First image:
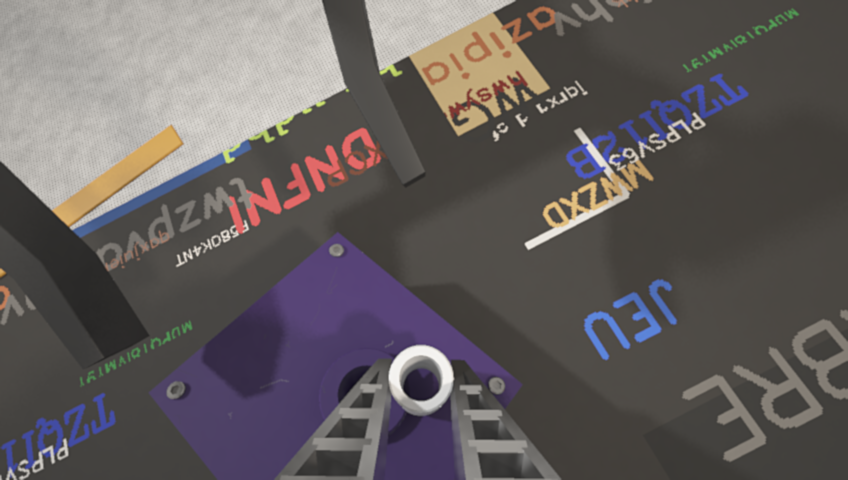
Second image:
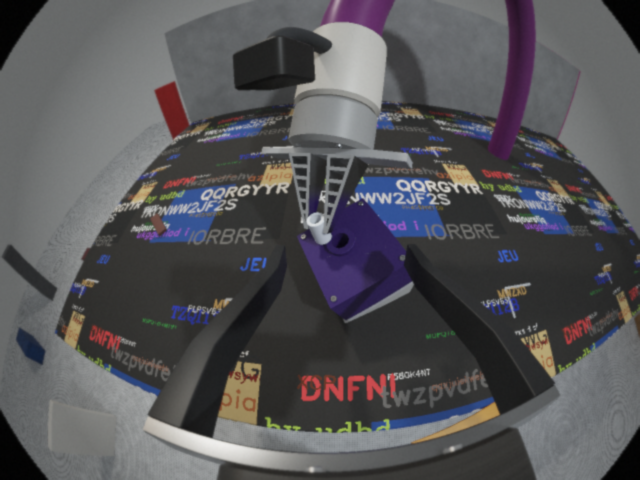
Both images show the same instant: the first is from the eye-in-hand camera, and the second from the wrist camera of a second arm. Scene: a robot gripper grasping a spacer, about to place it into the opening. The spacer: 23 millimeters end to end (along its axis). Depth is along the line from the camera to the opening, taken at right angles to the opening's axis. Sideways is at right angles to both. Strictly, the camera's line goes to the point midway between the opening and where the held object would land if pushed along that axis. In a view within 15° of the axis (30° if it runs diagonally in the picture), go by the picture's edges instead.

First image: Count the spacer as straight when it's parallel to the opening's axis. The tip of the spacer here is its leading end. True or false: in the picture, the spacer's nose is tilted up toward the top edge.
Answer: True
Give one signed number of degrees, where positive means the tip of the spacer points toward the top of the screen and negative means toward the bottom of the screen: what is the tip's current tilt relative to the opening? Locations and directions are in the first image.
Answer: 7
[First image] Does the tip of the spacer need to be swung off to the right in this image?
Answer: No.
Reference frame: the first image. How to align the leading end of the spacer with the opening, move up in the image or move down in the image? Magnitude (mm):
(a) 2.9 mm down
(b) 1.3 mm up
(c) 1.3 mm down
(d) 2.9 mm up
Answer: c
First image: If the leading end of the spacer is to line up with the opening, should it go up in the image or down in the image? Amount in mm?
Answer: Down, 1.3 mm
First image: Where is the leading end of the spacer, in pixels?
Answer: (421, 387)
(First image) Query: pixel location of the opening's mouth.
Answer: (364, 392)
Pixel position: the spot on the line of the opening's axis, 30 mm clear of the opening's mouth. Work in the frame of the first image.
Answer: (352, 363)
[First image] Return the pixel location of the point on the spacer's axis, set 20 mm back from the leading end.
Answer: (421, 379)
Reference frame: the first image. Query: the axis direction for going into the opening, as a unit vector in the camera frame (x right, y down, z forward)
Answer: [-0.04, 0.52, 0.86]
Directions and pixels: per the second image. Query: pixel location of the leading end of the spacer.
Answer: (323, 237)
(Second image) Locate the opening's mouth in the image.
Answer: (340, 240)
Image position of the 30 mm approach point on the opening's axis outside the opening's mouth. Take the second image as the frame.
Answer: (328, 219)
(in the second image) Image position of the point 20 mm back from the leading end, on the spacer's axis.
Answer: (316, 221)
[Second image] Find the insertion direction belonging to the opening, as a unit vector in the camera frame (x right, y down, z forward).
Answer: [0.32, 0.50, 0.80]
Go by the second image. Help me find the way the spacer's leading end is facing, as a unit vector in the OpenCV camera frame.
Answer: [0.25, 0.60, 0.76]
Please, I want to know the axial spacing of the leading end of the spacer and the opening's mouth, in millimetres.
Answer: 1.1 mm
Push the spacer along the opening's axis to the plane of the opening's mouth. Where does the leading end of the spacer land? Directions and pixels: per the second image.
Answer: (323, 238)
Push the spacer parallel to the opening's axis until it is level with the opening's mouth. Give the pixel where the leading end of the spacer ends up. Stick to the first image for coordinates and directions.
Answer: (421, 387)
